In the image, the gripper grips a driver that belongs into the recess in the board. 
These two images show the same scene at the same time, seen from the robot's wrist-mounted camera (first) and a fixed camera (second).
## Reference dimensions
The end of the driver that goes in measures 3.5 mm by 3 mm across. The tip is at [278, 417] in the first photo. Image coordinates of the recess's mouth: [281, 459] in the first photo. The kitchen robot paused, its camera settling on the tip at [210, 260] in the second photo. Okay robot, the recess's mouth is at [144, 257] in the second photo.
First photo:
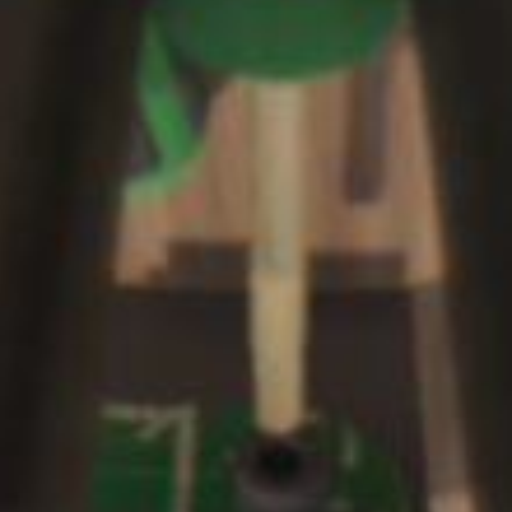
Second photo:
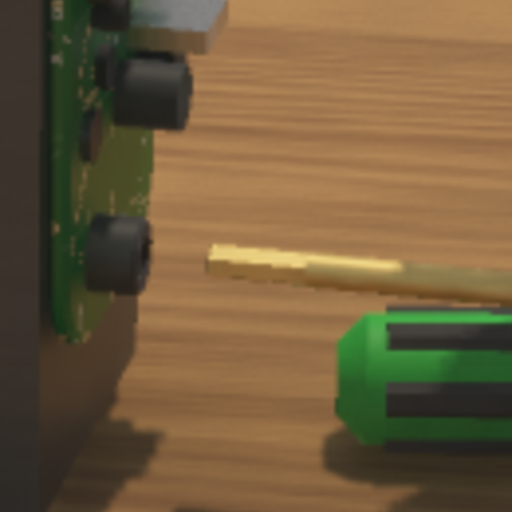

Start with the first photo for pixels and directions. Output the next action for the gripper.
It's lined up and straight, so guide it straight in.

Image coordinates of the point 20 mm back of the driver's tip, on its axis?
[278, 254]

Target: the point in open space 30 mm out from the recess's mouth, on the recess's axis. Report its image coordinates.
[281, 219]

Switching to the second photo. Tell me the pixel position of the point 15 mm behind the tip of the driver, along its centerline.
[357, 274]

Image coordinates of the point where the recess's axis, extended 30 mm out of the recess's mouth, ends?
[439, 285]

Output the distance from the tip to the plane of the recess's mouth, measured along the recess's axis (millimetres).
7

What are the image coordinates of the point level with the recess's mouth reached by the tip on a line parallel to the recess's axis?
[144, 254]

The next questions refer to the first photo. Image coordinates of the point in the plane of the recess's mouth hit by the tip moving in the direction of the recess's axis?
[278, 461]
